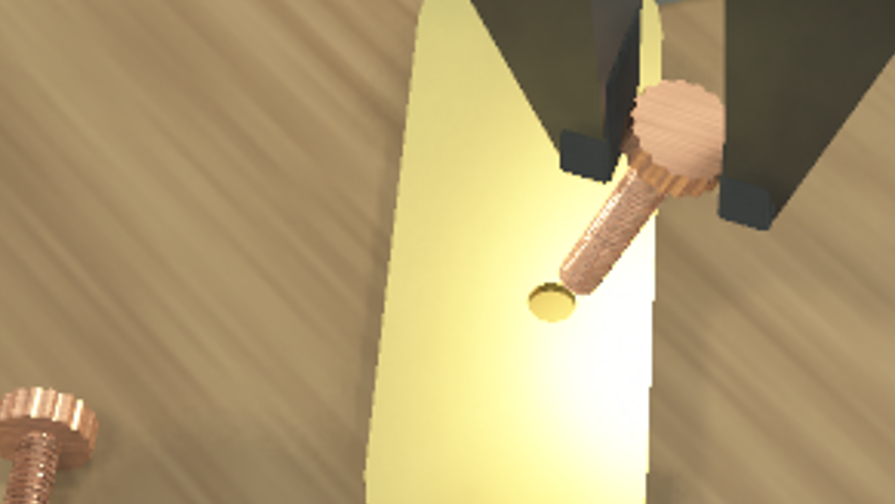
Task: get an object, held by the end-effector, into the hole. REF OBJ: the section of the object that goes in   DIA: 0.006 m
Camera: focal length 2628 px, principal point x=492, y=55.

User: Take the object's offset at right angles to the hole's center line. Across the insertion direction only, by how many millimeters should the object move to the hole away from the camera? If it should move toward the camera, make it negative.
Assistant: -1.8 mm
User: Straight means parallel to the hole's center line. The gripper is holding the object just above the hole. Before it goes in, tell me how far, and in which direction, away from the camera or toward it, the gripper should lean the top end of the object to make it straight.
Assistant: 5 degrees, away from the camera
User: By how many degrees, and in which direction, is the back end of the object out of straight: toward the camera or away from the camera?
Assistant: 5°, toward the camera
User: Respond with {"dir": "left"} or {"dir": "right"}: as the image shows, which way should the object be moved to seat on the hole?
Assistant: {"dir": "left"}
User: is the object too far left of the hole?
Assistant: no
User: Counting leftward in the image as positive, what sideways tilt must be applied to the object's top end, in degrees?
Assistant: 18°
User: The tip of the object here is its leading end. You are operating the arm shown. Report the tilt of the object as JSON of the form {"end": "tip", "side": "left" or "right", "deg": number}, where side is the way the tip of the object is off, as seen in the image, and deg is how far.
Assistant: {"end": "tip", "side": "left", "deg": 18}
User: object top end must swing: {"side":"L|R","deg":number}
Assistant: {"side":"L","deg":18}
